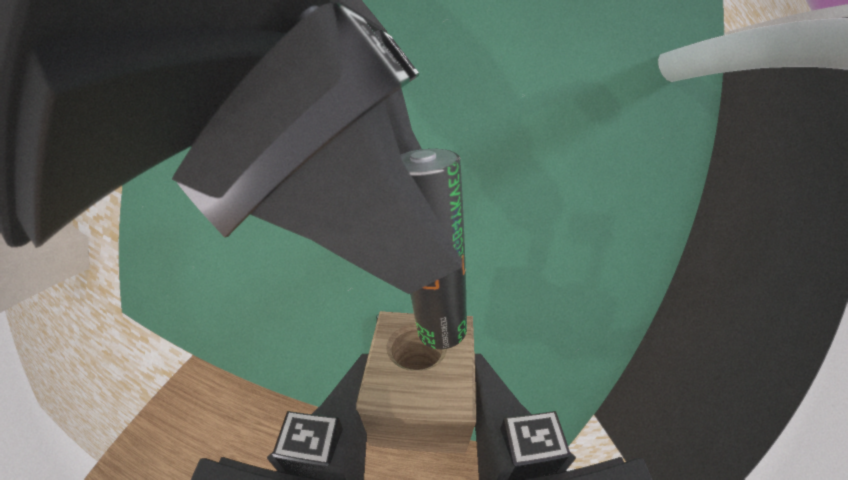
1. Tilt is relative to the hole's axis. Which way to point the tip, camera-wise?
Toward the camera.
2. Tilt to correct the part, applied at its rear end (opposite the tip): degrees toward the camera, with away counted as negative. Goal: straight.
-2°
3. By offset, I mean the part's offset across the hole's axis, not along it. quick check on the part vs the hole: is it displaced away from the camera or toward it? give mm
toward the camera, 1.1 mm
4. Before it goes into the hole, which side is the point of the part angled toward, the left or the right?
It's angled toward the right.
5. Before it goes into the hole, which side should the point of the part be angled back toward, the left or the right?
It should be angled back toward the left.
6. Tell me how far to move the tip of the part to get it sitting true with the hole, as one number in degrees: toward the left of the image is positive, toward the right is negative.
6°
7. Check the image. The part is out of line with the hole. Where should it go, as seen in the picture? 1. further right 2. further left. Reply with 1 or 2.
2
